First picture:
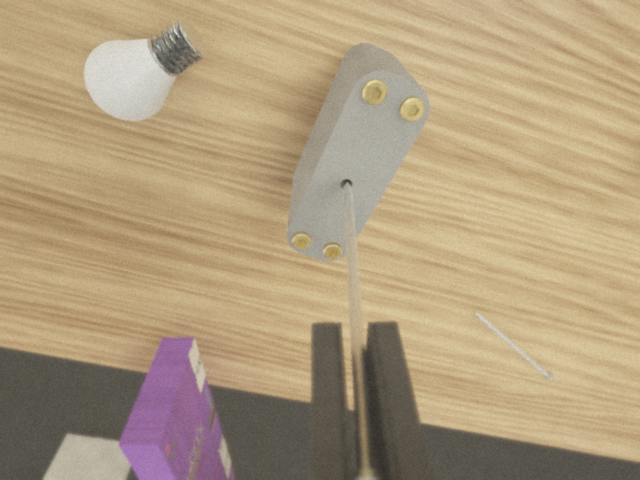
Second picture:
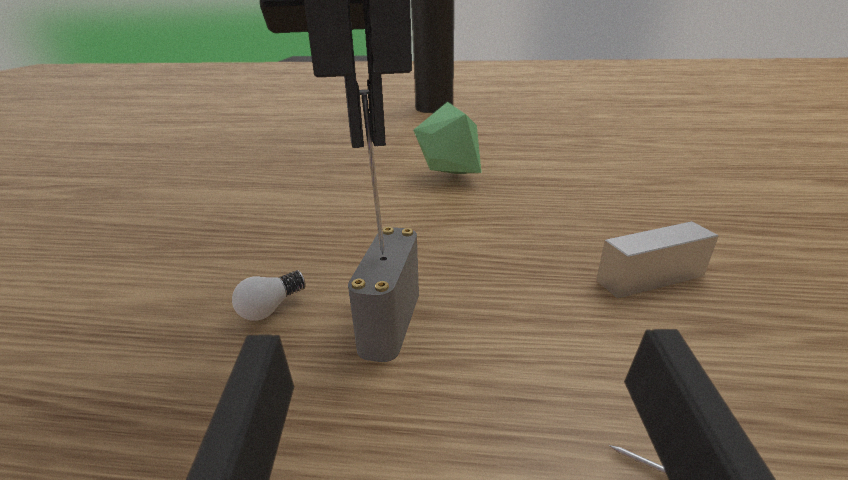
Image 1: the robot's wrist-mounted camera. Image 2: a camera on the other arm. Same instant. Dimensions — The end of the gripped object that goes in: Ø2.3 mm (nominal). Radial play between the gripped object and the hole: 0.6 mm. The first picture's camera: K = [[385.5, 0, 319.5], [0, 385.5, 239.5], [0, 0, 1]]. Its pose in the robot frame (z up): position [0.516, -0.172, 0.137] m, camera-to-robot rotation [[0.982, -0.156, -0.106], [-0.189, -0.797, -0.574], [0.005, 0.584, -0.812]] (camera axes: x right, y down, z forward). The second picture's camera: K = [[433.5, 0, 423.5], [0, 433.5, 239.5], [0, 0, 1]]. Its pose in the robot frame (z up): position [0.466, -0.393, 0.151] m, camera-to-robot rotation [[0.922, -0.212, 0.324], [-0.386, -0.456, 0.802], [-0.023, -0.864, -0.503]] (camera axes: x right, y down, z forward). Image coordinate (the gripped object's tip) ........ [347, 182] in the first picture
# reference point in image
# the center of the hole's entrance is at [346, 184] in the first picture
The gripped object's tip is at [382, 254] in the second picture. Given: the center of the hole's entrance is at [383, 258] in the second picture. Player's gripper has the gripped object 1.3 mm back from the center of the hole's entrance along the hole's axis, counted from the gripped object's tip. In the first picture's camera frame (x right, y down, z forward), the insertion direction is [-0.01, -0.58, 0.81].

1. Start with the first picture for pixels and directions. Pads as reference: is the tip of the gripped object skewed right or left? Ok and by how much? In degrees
2.2 degrees right

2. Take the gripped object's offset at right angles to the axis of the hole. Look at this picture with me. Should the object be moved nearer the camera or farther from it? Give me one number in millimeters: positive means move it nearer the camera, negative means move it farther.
-1.3 mm

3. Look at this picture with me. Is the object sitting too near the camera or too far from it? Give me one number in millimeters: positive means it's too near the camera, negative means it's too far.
+1.3 mm

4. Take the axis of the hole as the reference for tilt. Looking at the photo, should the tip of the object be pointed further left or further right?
It should be pointed further left.

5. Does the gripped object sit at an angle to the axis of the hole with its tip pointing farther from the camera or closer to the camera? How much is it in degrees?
1.0 degrees closer
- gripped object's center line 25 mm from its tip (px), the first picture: [350, 235]
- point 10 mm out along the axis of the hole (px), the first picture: [348, 202]
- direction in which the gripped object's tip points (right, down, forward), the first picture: [0.02, -0.60, 0.80]
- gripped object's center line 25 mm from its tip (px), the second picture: [377, 208]
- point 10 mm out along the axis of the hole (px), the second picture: [381, 240]
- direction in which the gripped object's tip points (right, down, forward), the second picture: [0.05, 0.85, 0.53]
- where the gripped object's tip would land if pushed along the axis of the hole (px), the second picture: [383, 257]
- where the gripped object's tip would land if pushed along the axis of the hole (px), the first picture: [346, 180]

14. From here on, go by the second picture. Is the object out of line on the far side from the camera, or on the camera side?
On the far side from the camera, 1.3 mm.

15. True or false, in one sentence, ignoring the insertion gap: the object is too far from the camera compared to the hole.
True, it is too far from the camera.
